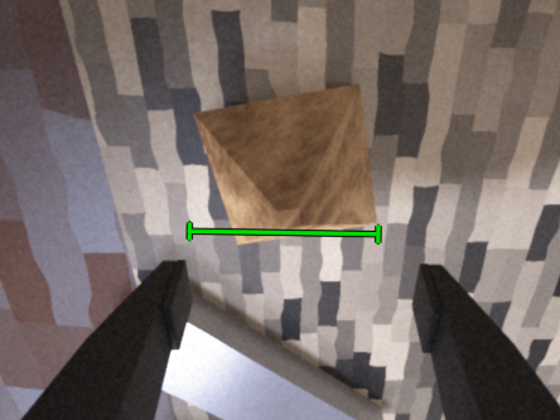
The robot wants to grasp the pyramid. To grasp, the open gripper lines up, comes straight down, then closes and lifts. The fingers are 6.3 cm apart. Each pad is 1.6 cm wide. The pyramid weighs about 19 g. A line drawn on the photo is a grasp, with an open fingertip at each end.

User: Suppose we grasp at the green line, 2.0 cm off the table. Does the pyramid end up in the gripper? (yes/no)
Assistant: no
